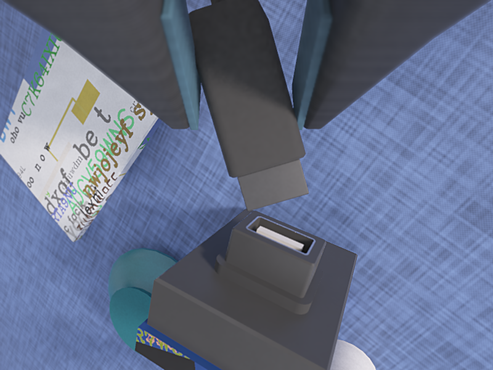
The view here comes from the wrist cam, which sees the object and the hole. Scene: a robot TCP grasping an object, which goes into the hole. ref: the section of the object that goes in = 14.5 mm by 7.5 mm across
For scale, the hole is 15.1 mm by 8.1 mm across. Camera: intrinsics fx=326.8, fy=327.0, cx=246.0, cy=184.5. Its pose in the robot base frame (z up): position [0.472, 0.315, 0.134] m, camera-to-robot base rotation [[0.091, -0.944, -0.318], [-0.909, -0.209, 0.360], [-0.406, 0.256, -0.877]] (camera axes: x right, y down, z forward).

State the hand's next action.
Tilt the object's back end 32° to the right and 11° nearer to the camera, pivoting on its leading end. Twist it 24° clockwise, as seen from its back end. Move the object 3.3 mm to the right. Then push it straight in.
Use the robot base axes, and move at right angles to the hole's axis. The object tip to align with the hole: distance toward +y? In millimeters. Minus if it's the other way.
-3.3
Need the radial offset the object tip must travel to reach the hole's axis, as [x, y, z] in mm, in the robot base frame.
[-0.5, -3.3, -0.3]
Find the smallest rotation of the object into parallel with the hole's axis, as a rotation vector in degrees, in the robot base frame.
[0, -3, -34]
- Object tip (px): (277, 200)
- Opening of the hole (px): (281, 234)
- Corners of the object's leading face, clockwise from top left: (247, 206), (304, 189), (309, 193), (247, 211)
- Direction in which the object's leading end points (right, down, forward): [0.28, 0.95, 0.09]
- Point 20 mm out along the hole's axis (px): (305, 157)
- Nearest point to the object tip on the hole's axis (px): (290, 205)
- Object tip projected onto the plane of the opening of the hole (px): (268, 229)
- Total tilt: 34°
